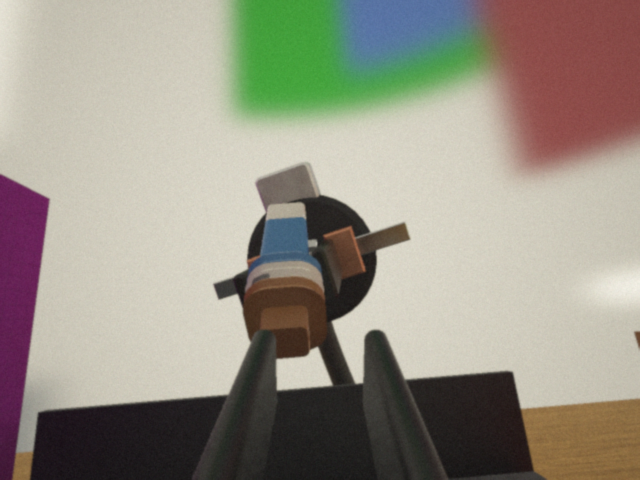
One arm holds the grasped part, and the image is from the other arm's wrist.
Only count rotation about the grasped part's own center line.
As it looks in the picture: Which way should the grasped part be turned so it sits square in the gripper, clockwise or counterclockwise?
counterclockwise
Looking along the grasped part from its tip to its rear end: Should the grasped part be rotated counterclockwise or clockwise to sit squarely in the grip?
counterclockwise
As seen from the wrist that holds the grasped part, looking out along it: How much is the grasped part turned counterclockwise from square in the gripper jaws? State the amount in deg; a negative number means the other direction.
16
